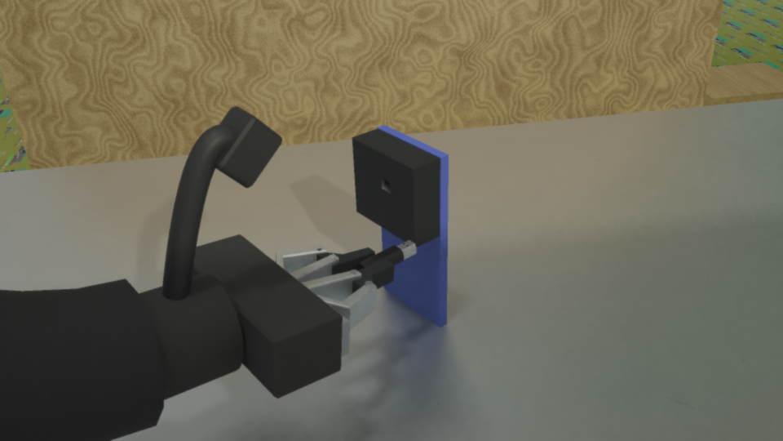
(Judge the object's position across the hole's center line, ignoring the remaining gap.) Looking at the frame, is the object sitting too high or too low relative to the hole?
Too low
